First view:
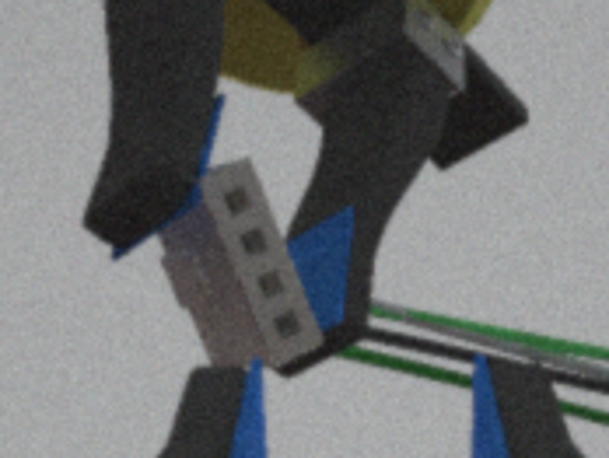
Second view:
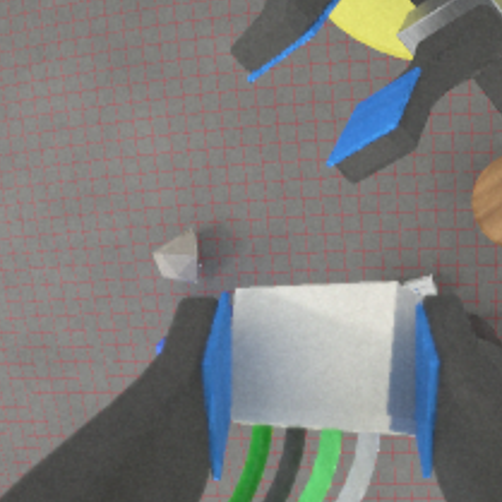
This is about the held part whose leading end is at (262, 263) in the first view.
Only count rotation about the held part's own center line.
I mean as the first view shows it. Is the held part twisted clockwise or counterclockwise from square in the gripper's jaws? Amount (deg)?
Clockwise, 32 deg
